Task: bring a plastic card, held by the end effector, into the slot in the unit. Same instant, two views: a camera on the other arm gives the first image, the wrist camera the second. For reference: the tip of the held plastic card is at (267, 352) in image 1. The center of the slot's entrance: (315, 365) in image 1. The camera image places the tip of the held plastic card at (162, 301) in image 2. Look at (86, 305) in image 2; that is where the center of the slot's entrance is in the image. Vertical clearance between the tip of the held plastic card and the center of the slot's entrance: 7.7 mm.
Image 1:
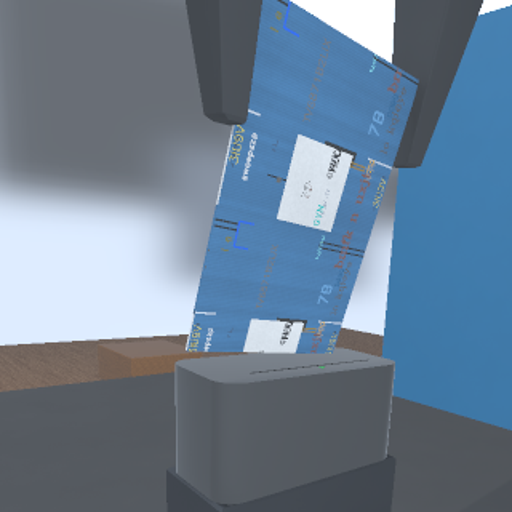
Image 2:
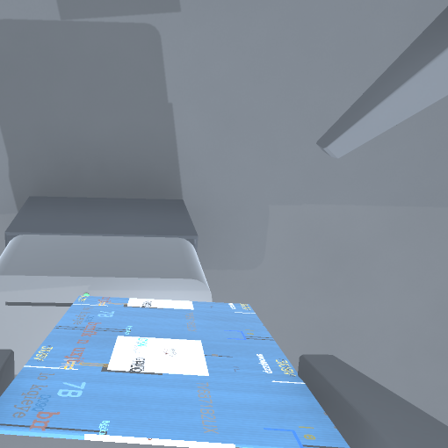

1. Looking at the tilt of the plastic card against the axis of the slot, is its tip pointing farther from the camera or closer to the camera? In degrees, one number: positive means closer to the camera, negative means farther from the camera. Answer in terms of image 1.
-8

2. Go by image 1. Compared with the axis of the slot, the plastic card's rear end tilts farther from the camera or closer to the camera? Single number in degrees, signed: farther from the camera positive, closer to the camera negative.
-8

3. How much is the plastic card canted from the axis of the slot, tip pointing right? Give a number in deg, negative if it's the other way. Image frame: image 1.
-13

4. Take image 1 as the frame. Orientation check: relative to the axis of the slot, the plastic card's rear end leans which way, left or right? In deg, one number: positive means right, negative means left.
13

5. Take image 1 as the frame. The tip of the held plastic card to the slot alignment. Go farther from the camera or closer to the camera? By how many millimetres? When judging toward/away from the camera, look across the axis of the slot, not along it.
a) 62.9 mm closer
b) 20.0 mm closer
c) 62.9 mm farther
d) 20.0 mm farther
d

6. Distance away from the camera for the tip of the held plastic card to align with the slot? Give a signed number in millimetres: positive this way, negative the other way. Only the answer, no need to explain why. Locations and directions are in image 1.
20.0
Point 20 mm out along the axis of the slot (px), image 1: (318, 309)
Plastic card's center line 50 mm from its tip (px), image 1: (312, 186)
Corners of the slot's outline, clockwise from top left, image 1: (251, 372), (366, 359), (368, 360), (253, 373)
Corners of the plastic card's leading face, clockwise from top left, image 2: (83, 295), (244, 303), (244, 306), (83, 298)
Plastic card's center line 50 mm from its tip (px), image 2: (161, 355)
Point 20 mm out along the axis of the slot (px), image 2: (81, 337)
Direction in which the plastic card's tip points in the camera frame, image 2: [0.07, -0.02, 1.00]
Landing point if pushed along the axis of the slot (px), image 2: (161, 290)
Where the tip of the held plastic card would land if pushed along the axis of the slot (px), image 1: (266, 376)
